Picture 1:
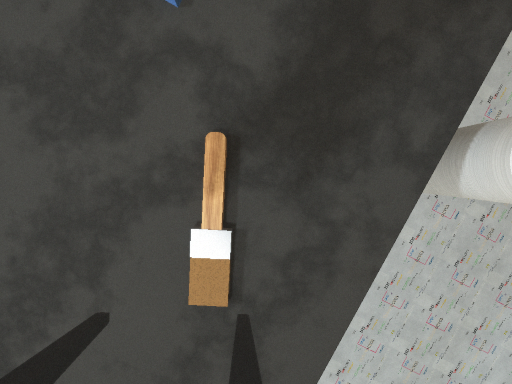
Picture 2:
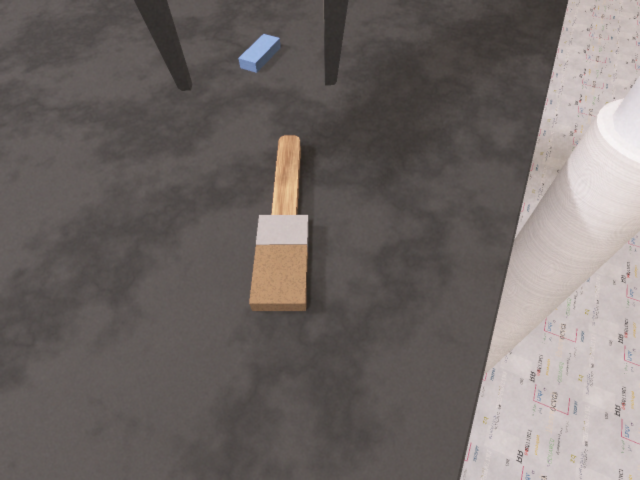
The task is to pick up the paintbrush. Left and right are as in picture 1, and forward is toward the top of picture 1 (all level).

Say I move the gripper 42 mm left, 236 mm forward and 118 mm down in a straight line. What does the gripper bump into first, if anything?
Nothing
